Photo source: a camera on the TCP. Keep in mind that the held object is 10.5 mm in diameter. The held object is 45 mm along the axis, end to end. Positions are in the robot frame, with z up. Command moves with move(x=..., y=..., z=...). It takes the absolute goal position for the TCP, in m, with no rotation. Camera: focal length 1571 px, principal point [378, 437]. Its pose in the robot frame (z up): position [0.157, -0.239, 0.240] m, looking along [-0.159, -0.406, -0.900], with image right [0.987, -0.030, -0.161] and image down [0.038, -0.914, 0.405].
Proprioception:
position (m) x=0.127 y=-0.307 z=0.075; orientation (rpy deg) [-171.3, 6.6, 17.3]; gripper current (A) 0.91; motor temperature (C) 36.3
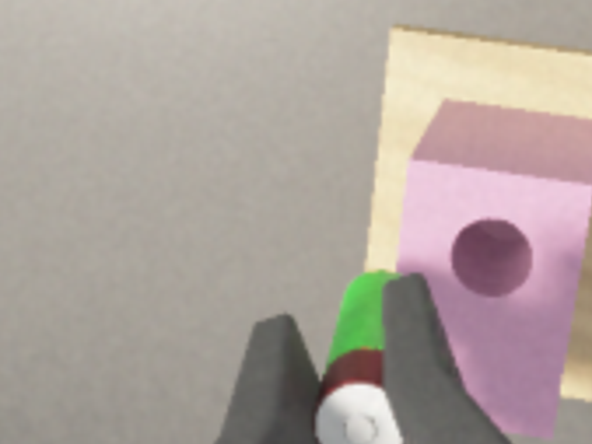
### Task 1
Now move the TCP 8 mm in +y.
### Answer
move(x=0.127, y=-0.299, z=0.075)

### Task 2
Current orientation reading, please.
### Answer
[-171.3, 6.6, 17.3]

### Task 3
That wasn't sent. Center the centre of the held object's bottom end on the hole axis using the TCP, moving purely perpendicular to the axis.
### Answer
move(x=0.141, y=-0.302, z=0.075)
